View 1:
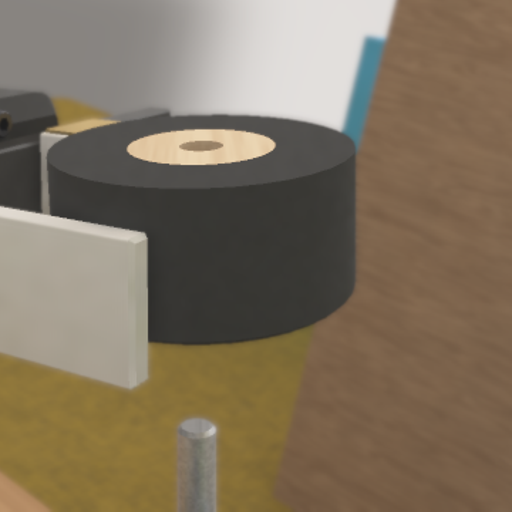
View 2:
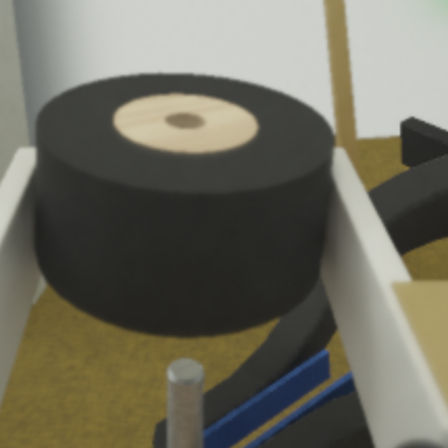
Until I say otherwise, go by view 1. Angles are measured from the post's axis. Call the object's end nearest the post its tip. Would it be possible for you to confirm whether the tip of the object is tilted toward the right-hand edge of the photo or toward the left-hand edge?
It is tilted toward the right-hand edge.
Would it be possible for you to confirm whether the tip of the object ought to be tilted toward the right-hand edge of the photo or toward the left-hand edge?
It ought to be tilted toward the left-hand edge.
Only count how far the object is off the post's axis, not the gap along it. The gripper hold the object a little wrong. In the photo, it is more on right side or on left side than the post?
Right side
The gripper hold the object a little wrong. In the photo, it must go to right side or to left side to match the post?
Left side
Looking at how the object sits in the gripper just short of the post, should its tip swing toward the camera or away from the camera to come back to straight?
Its tip should swing 2° toward the camera.
